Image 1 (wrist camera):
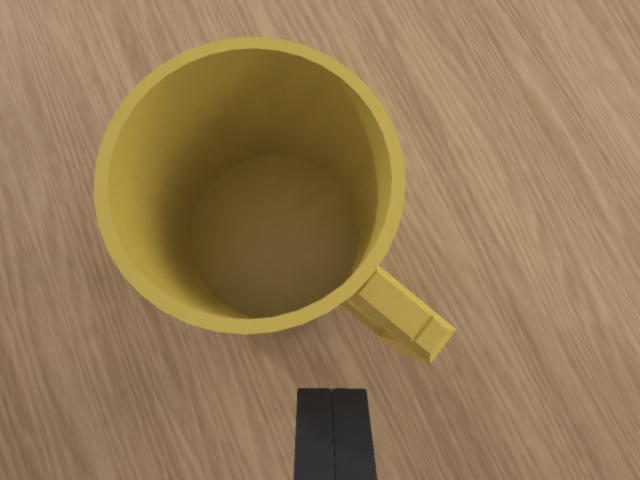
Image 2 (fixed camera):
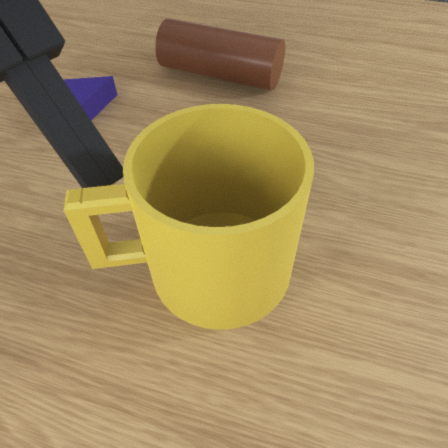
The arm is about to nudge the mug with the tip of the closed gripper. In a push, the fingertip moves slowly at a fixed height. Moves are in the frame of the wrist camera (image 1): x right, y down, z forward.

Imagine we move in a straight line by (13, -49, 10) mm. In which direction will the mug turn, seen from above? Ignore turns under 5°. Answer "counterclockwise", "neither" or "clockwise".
counterclockwise

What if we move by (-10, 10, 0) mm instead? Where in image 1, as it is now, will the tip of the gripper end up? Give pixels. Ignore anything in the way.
(300, 427)

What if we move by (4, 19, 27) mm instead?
(339, 421)
